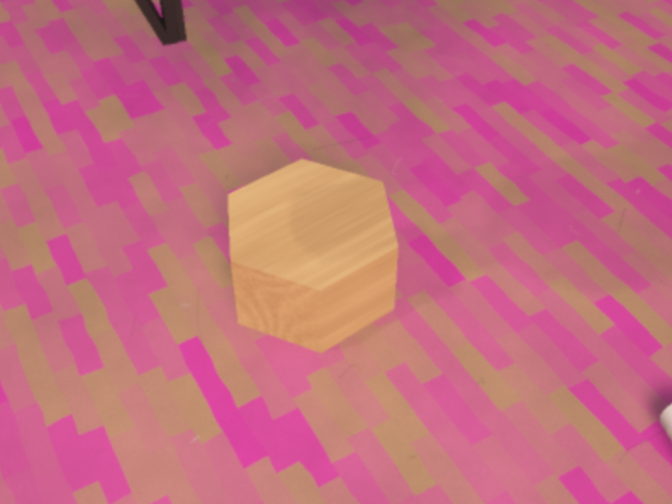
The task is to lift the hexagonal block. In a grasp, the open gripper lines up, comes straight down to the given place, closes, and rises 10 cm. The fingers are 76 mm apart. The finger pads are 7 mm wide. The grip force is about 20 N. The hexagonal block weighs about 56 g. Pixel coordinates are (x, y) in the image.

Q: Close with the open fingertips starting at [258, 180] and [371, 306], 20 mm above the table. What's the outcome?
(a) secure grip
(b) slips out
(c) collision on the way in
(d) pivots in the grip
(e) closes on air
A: a
